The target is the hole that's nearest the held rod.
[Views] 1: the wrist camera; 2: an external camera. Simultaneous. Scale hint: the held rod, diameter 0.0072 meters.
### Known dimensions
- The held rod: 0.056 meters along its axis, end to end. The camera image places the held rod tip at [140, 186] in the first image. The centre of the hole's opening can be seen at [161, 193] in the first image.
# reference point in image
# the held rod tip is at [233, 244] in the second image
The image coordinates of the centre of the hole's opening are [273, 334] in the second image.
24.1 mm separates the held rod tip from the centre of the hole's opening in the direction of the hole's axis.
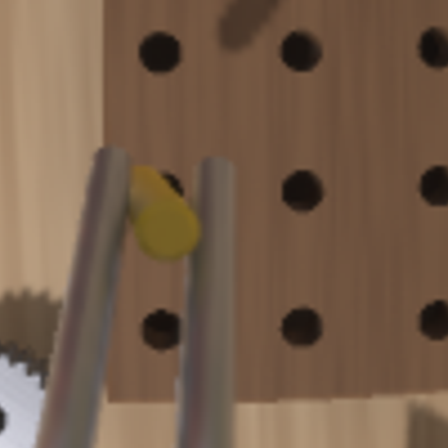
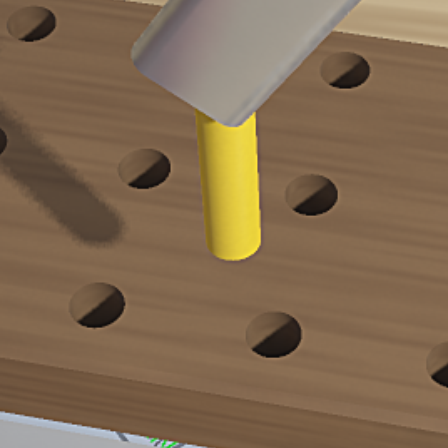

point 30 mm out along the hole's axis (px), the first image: [159, 214]
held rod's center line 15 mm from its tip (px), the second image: [228, 163]
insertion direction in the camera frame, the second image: [0.00, 0.56, 0.83]
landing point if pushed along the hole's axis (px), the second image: [242, 347]
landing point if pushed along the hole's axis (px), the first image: [144, 173]

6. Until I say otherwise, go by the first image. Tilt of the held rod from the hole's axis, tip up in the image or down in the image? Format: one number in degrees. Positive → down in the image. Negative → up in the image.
1

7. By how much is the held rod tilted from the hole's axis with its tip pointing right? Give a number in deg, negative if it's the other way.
-5

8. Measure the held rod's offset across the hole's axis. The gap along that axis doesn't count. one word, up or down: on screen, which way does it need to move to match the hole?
down

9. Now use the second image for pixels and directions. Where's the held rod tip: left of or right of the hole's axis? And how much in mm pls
5 mm left
